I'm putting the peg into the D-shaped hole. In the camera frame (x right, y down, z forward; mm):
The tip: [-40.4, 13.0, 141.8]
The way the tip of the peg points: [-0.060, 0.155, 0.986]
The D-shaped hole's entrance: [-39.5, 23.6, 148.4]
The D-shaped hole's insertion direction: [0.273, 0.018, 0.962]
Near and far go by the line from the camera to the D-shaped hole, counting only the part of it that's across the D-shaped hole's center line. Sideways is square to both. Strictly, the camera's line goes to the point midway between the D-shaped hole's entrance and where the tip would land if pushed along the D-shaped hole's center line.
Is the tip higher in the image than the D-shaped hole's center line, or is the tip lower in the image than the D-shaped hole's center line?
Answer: higher

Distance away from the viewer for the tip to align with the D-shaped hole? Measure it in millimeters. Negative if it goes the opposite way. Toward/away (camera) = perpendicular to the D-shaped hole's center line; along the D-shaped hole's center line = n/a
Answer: +3.0

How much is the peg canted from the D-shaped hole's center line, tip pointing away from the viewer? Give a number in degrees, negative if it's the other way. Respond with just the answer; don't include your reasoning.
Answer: +20

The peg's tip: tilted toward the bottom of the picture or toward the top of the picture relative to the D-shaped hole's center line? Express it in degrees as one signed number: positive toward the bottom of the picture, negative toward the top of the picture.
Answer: +4
